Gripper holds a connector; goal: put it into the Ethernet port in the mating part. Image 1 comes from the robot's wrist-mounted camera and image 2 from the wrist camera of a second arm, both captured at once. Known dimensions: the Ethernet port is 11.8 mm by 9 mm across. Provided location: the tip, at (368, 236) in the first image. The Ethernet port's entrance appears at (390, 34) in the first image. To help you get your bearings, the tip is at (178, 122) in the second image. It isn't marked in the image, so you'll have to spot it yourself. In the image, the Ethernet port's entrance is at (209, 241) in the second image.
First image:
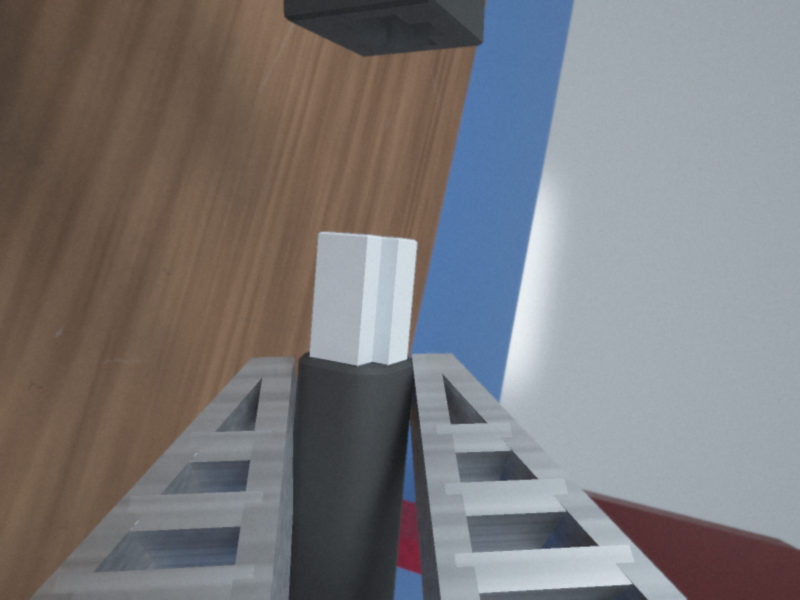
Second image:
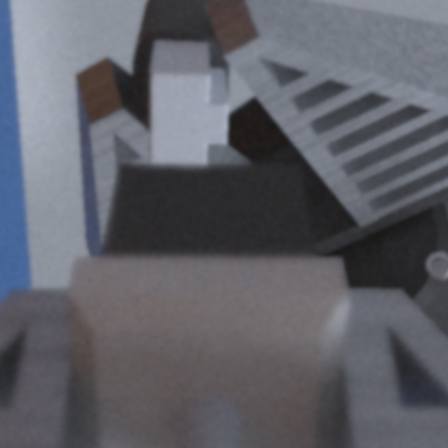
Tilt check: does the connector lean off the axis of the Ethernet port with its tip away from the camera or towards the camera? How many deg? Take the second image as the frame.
towards, 7 degrees

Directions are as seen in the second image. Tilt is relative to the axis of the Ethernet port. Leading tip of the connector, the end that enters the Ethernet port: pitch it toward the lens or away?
Away

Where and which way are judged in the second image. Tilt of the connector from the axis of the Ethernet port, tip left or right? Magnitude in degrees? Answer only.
right, 1 degree

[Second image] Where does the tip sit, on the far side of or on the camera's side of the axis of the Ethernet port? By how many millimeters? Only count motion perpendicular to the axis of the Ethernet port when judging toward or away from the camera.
camera's side, 2 mm

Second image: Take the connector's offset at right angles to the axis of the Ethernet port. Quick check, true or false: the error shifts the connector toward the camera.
True

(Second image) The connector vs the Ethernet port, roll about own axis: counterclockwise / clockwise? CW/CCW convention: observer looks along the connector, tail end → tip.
counterclockwise

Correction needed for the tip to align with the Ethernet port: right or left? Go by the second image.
right
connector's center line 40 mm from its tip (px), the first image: (343, 547)
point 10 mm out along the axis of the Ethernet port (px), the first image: (388, 128)
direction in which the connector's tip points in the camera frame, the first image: [0.08, -0.99, -0.08]
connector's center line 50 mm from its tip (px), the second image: (183, 26)
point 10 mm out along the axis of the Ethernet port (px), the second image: (209, 190)
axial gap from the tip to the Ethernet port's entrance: 22 mm
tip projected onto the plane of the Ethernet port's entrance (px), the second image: (171, 225)
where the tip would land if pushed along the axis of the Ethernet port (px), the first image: (369, 41)

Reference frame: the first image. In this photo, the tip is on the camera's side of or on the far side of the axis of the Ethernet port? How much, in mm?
far side, 3 mm

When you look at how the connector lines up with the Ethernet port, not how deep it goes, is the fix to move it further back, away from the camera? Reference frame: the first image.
No
